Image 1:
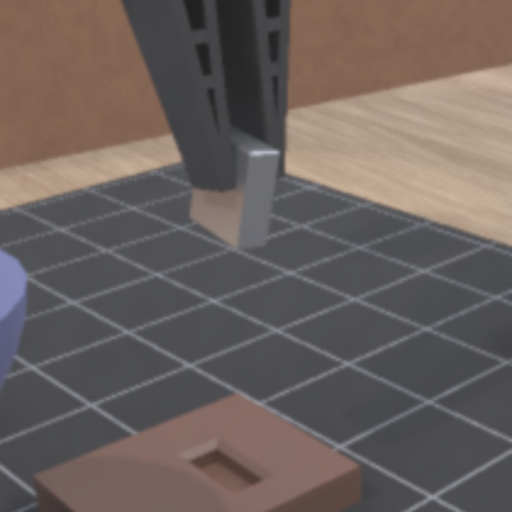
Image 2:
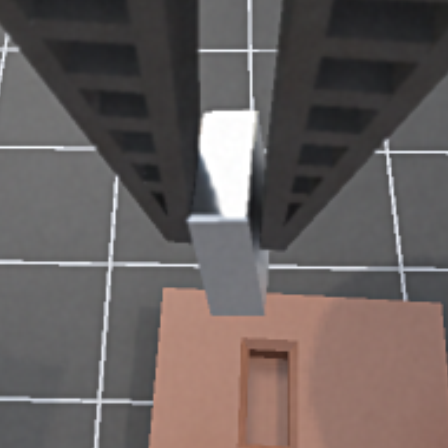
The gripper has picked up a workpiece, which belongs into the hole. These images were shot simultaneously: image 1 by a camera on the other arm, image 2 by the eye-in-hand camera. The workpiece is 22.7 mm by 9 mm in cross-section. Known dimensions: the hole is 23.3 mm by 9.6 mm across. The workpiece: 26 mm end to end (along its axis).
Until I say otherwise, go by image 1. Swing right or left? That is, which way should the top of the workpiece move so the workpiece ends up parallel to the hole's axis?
Left

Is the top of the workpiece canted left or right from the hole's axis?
Right

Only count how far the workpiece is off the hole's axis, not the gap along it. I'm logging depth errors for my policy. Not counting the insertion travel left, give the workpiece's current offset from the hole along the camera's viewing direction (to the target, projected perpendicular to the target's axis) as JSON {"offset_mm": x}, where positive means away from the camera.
{"offset_mm": 7.4}
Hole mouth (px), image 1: (225, 464)
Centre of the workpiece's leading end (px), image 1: (226, 232)
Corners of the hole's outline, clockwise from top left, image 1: (187, 454), (216, 442), (264, 474), (235, 488)
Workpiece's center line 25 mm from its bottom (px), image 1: (239, 141)
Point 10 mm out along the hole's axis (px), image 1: (222, 432)
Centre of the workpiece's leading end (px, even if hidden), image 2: (243, 262)
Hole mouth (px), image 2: (268, 393)
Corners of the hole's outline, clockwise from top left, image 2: (249, 345), (289, 347), (289, 443), (246, 440)
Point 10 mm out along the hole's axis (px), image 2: (271, 375)
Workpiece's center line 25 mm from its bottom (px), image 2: (224, 165)
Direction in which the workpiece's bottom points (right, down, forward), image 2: [0.17, 0.66, 0.73]
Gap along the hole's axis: 64.9 mm
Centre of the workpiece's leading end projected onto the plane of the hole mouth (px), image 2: (231, 404)
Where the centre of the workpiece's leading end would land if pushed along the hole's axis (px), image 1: (243, 448)

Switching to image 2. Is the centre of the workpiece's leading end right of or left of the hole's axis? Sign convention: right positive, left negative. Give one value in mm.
-8.1

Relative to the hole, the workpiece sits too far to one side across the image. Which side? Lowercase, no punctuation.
left
